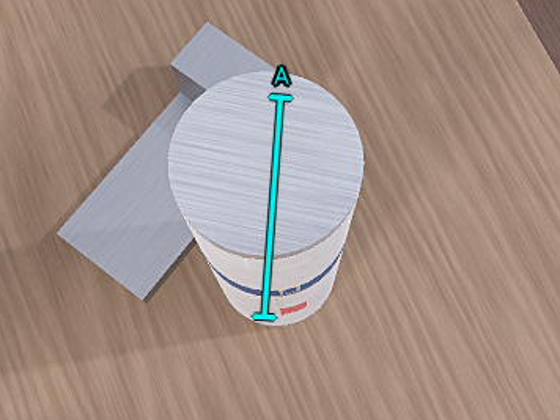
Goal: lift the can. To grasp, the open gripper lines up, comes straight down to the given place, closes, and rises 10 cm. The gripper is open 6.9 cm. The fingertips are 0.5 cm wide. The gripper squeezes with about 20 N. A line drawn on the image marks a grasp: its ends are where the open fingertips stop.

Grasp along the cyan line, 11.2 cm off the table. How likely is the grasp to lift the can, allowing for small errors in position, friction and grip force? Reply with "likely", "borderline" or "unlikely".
likely
